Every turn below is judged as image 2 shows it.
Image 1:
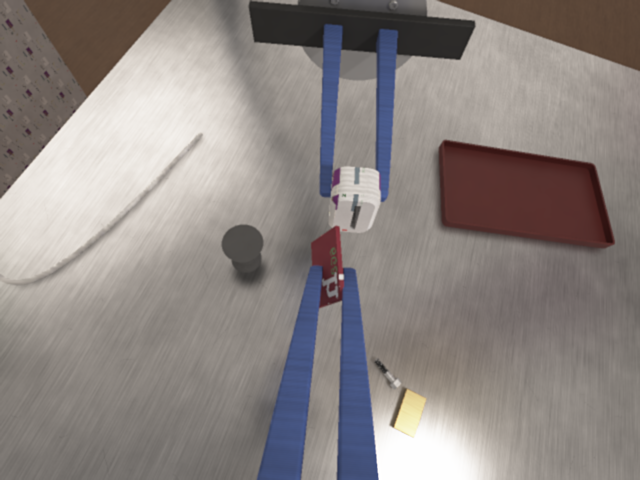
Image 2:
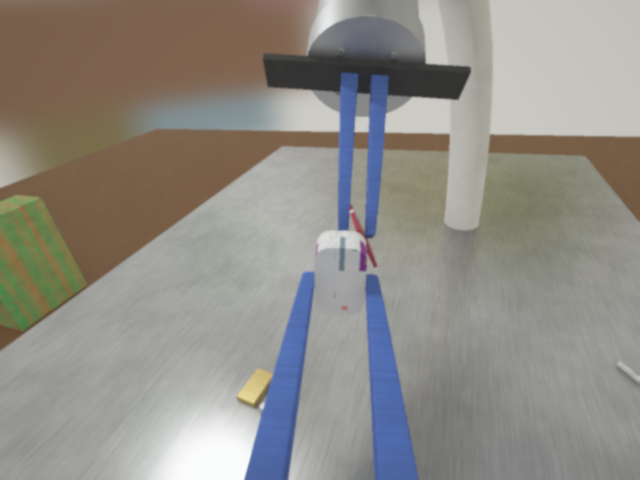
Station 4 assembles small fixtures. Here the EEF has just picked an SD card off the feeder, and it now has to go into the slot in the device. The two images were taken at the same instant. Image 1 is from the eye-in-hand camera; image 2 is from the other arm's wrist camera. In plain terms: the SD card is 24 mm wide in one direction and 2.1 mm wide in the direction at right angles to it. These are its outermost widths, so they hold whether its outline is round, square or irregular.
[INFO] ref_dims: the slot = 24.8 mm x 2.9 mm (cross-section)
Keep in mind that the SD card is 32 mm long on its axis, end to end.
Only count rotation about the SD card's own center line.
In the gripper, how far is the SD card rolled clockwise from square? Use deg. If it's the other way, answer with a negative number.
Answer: -28.7
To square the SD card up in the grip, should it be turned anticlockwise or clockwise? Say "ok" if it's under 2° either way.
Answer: clockwise
